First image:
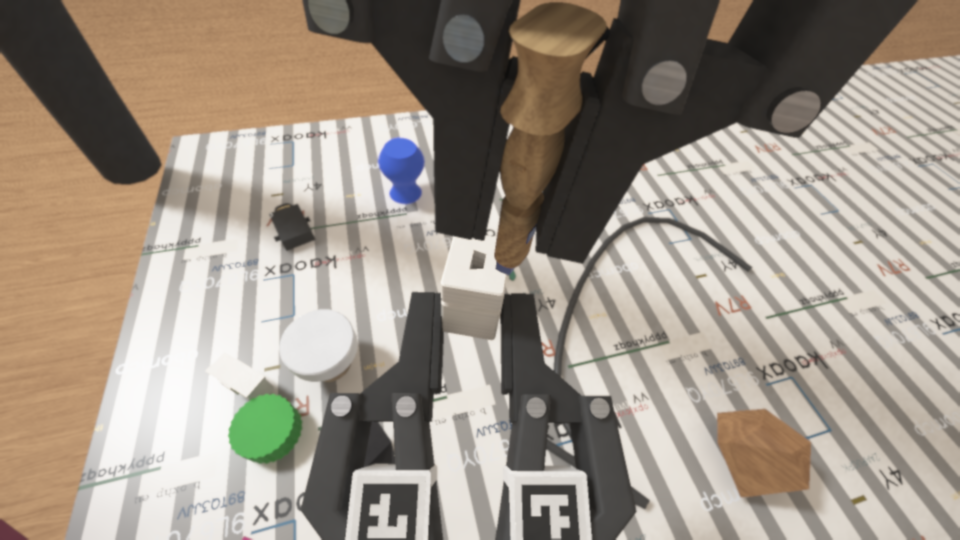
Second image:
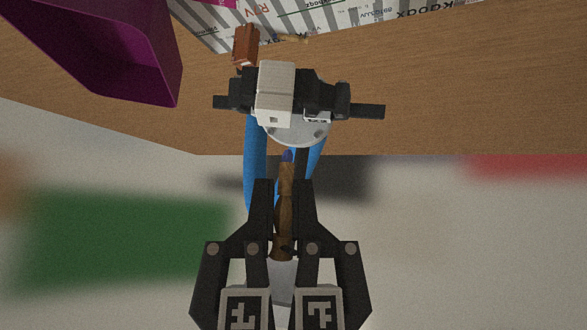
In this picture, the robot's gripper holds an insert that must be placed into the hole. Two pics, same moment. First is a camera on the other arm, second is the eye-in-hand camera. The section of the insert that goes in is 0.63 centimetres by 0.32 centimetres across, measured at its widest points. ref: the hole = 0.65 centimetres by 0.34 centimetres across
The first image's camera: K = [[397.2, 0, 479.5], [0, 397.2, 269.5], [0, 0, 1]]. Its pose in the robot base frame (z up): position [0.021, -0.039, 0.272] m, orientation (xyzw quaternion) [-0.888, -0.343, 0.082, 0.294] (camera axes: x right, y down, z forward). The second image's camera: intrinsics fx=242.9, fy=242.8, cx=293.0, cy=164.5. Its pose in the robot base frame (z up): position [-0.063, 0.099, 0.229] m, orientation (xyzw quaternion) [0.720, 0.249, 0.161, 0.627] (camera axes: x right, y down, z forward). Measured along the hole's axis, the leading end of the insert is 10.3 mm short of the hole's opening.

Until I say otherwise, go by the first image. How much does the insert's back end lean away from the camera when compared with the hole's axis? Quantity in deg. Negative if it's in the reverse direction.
-5
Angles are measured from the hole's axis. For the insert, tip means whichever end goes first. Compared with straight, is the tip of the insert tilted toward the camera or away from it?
The tip is tilted 5° away from the camera.
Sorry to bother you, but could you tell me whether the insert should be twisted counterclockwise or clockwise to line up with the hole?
Counterclockwise
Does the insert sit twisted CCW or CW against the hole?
It sits twisted 25° CW.
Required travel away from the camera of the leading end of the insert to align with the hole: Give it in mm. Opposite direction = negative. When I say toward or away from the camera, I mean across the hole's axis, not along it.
10
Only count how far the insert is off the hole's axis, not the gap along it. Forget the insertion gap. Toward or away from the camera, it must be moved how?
Away from the camera
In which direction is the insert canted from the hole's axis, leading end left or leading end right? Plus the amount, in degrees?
0 deg
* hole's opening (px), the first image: [478, 260]
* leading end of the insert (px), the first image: [508, 269]
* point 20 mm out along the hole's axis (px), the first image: [484, 199]
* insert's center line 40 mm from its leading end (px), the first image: [544, 98]
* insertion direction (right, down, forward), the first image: [-0.07, 0.62, 0.78]
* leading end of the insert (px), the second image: [288, 149]
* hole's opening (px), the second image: [273, 119]
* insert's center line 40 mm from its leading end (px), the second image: [281, 237]
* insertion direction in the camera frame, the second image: [0.08, -0.97, 0.21]
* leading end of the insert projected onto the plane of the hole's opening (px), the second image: [289, 129]
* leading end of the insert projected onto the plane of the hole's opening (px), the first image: [502, 296]
